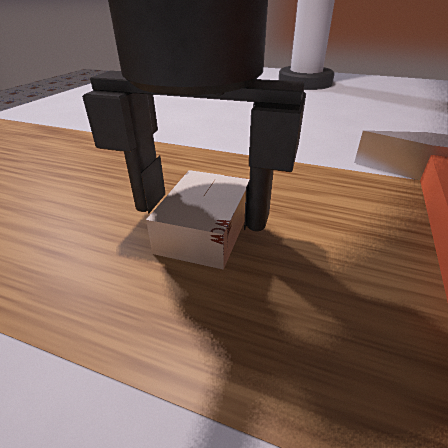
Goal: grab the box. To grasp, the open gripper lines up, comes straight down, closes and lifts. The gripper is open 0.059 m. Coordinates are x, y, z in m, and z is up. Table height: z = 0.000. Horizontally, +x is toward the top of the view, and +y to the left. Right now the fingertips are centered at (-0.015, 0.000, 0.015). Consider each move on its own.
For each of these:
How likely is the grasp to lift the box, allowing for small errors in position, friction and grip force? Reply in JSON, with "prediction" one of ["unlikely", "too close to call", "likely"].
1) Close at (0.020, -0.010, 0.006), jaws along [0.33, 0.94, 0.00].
{"prediction": "likely"}
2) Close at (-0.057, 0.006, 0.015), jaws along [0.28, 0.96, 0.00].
{"prediction": "unlikely"}
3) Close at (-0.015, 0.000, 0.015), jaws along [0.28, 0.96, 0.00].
{"prediction": "likely"}
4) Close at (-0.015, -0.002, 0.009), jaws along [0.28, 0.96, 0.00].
{"prediction": "likely"}
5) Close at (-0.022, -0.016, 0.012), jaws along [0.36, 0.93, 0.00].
{"prediction": "unlikely"}
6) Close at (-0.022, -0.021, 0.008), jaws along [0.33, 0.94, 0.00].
{"prediction": "unlikely"}
